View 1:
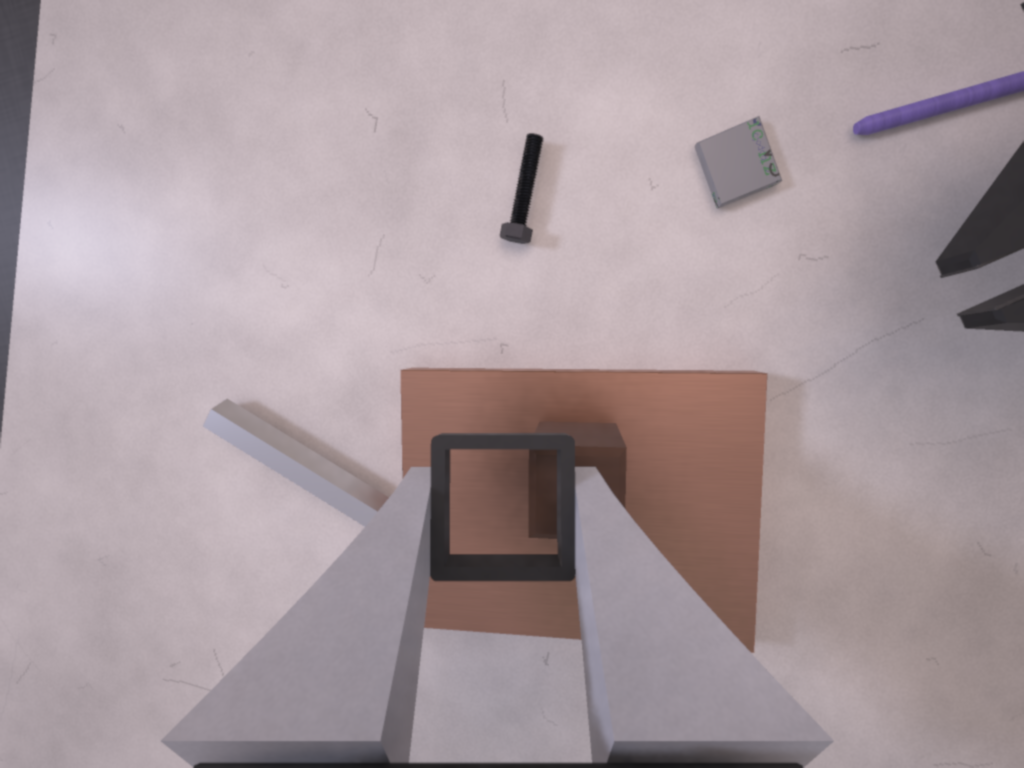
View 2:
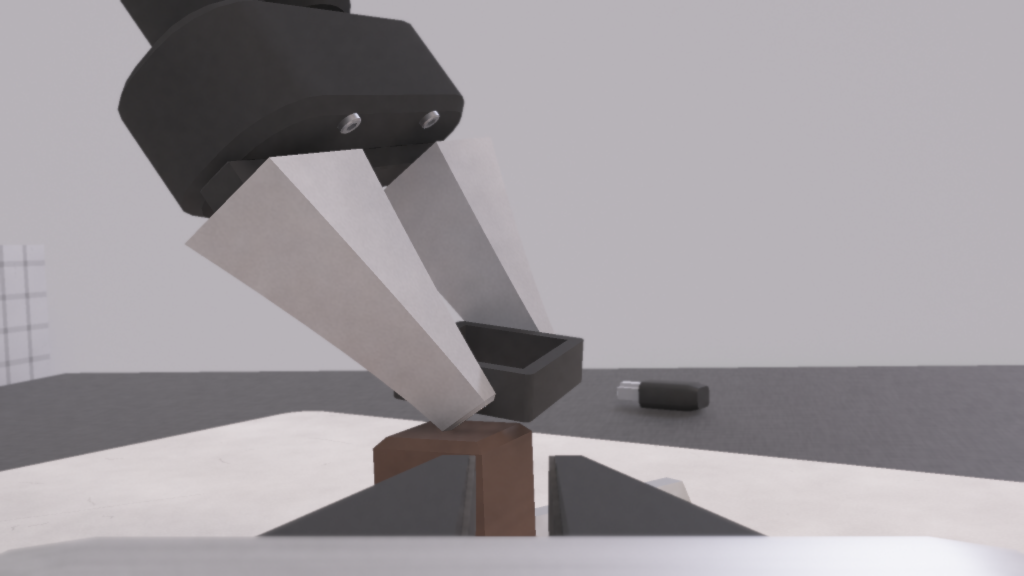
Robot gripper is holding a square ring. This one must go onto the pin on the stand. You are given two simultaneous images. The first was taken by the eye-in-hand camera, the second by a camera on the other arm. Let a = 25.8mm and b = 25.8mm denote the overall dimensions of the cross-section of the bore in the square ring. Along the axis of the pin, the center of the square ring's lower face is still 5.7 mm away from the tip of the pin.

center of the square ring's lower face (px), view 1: (503, 499)
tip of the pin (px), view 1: (576, 496)
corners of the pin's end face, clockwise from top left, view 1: (536, 454), (618, 457), (617, 537), (535, 533)
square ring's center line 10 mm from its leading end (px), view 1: (502, 507)
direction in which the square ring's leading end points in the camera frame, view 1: [0.00, 0.04, 1.00]
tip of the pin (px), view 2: (454, 429)
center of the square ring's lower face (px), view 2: (490, 389)
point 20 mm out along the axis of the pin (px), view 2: (450, 332)
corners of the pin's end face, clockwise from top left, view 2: (386, 436), (435, 419), (519, 422), (476, 441)
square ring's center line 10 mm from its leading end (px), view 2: (492, 346)
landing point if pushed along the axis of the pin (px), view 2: (491, 415)
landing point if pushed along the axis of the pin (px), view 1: (506, 492)
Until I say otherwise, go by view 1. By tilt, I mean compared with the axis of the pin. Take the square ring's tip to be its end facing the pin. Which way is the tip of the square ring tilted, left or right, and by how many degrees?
Left, 5.4 degrees
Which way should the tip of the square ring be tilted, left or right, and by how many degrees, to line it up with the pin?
Right, 5.4 degrees
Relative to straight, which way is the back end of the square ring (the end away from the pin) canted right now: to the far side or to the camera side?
Camera side
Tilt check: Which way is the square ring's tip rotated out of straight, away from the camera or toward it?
The tip is rotated 9.2° away from the camera.
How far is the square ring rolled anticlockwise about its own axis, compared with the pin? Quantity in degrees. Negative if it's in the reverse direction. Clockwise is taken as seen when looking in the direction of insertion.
+0.5
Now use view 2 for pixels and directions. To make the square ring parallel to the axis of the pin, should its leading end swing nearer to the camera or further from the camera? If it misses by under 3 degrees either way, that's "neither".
nearer
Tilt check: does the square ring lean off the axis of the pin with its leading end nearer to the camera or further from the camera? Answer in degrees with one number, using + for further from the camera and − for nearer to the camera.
+10.0
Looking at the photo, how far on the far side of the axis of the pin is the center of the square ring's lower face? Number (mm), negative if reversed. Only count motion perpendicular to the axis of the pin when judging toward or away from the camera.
+15
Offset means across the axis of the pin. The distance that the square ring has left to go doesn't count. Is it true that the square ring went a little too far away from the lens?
Yes
